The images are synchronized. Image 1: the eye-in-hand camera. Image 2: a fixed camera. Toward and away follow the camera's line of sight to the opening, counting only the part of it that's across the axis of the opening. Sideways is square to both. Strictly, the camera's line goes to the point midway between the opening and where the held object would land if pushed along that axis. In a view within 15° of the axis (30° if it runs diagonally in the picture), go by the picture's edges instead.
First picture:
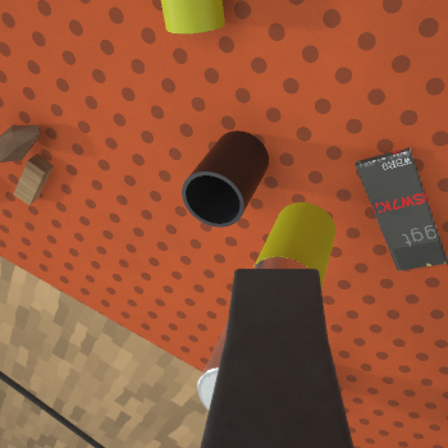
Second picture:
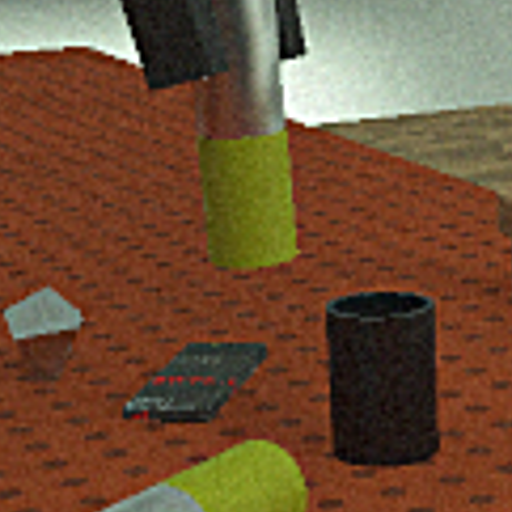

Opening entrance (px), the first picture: (212,200)
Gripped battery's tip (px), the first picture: (305,227)
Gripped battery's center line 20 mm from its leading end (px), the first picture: (293,262)
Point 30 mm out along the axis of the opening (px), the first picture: (178,250)
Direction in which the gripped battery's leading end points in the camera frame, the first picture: [0.26, -0.47, 0.84]
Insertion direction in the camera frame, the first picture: [0.26, -0.53, 0.81]
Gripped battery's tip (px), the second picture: (253,257)
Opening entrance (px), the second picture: (380,304)
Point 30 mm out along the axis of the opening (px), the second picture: (374,175)
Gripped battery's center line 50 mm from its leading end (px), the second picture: (233,48)
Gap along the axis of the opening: 6.9 mm
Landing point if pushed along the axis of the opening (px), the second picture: (255,285)
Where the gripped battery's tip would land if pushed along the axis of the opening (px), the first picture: (309,216)
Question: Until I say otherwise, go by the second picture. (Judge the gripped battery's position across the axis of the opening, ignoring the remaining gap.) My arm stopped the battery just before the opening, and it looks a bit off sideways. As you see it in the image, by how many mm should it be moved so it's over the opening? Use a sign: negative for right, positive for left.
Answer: -28.8 mm
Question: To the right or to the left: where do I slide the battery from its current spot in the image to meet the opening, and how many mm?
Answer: To the right, 28.8 mm
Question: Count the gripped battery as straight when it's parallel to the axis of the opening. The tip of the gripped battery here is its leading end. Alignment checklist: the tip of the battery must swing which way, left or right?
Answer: left
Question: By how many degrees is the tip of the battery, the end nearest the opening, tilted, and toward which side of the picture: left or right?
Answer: 2° to the right
